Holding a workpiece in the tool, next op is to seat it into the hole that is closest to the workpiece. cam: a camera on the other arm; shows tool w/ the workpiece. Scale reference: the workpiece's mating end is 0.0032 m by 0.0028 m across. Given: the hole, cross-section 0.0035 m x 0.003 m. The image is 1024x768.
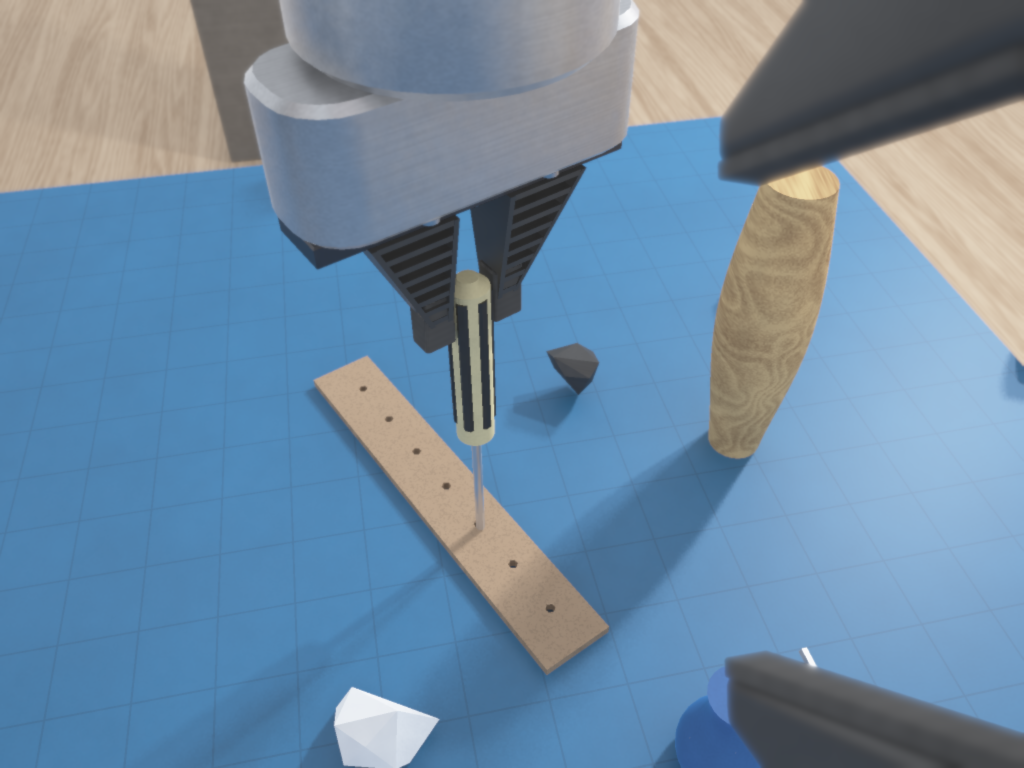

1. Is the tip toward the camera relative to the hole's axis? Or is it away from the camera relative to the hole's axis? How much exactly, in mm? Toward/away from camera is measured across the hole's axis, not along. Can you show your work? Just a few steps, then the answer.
Tip at [480, 527], hole at [478, 523]
Gap along the axis ≈ 0.2 mm
Pushed straight in, it lands at [480, 527]
Its miss has a component of 4.1 px toward the camera
Scale that way ≈ 2.27 px/mm
Offset = 4.1 / 2.27 = 1.8 mm
Answer: 1.8 mm toward
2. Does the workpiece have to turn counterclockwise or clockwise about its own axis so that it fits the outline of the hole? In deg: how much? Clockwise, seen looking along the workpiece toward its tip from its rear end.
Can't tell exactly from this view: probably between 18° clockwise and 15° counterclockwise. A closer look or another angle would help.
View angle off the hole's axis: 36°
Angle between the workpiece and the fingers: 0°
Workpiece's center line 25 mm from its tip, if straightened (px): [478, 483]
